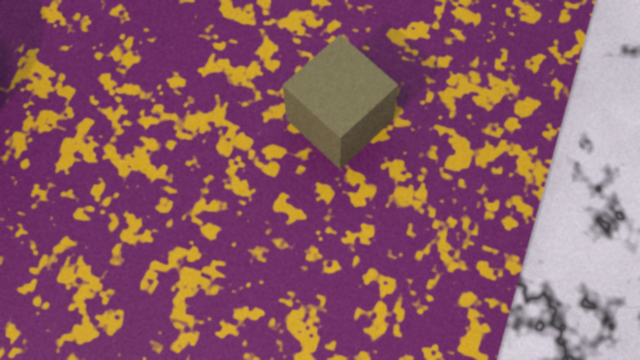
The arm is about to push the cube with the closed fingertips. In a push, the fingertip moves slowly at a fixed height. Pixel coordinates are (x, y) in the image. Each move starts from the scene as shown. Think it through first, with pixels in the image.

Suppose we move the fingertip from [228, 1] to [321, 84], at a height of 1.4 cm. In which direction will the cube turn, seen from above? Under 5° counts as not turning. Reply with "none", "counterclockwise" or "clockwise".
Center of mass: [340, 103]
The line of the push goes through the center of mass.
That leaves almost no lever to turn it.
Answer: none

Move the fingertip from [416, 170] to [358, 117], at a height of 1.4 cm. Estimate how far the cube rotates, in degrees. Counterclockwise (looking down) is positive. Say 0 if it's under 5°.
Center of mass: [340, 103]
The line of the push goes through the center of mass.
That leaves almost no lever to turn it.
Answer: 0
